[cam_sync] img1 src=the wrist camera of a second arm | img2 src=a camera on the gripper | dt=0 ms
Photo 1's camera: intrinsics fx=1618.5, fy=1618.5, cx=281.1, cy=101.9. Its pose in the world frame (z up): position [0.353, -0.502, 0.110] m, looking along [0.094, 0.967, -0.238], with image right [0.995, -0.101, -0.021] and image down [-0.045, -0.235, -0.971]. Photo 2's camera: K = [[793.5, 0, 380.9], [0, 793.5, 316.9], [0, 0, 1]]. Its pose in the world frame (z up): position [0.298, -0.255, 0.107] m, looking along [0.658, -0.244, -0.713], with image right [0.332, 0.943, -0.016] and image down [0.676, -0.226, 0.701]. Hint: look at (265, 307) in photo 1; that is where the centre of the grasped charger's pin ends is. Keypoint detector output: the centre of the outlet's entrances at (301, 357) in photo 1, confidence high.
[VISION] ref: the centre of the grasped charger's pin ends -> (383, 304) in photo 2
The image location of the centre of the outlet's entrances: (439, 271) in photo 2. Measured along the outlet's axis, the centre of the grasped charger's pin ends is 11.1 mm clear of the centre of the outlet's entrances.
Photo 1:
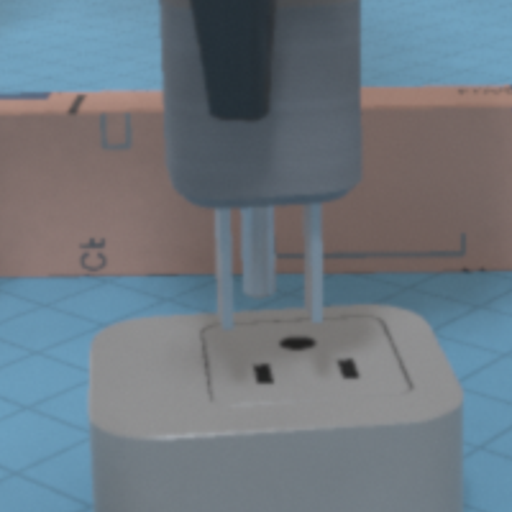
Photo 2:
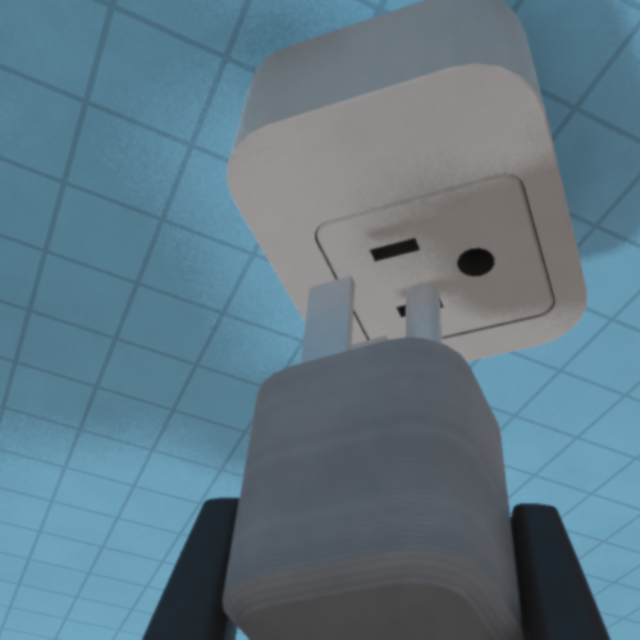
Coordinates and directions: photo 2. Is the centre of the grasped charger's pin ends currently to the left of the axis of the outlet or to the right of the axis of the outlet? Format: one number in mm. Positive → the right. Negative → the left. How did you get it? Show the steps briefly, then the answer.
Tip at (383, 304), outlet at (439, 271)
Gap along the axis ≈ 11.1 mm
Pushed straight in, it lands at (384, 254)
Its miss has a component of 54.0 px to the left
Scale that way ≈ 6.5 px/mm
Offset = 54.0 / 6.5 = 8.3 mm
Answer: -8.3
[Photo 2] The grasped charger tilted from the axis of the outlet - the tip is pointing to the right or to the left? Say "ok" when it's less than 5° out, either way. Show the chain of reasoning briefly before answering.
Tip at (383, 304)
30 mm back along its center line: (380, 483)
If it were straight, that would be at (380, 483)
The difference has a component of 0.1 px to the left
At about 8.64 px/mm, that's 0.1 / 8.64 = 0.0 mm
Its back end leans asin(0.0 / 30) = 0° that way
Answer: ok
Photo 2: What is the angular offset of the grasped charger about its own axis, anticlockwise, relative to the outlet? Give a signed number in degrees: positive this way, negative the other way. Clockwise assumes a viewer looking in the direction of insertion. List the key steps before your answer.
Across its tip, its midline runs from (331, 319) to (438, 289)
Matched to the outlet, that would run from (330, 317) to (439, 291)
So it's rolled about 3° anticlockwise
Answer: 3
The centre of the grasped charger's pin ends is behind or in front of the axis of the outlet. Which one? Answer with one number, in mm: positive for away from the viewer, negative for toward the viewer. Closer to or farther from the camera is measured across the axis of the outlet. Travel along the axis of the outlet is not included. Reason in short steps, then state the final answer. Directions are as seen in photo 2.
Photo 2: tip at (383, 304), outlet at (439, 271)
Photo 1: tip at (265, 307), outlet at (301, 357)
Let g be the gap along the axis, d the offset away from photo 2's camera, and s the offset to the right in photo 2
s ≈ -8.3 mm
In photo 2 it looks 4.2 mm out along the axis: 0.66 g + 0.75 d + 0.04 s = 4.2
In photo 1 it looks 7.3 mm out along the axis: 0.92 g - 0.07 d + 0.38 s = 7.3
Solving: g = 11.1 mm, d = -3.7 mm
Answer: -3.7
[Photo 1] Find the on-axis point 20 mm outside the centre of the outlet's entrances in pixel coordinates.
(299, 232)
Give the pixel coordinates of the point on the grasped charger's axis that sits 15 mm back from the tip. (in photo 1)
(262, 209)
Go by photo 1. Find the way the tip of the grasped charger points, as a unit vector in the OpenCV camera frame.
[0.02, 0.97, 0.24]
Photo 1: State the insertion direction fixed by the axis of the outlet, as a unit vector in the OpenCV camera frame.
[0.02, 0.97, 0.24]
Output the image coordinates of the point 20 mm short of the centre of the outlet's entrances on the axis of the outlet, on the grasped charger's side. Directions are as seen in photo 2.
(444, 367)
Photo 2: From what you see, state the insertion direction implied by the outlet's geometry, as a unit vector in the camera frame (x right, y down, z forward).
[0.02, -0.70, 0.71]
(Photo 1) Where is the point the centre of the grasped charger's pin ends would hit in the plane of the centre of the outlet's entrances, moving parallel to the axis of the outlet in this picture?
(266, 378)
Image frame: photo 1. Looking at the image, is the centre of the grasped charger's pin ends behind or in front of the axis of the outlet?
in front
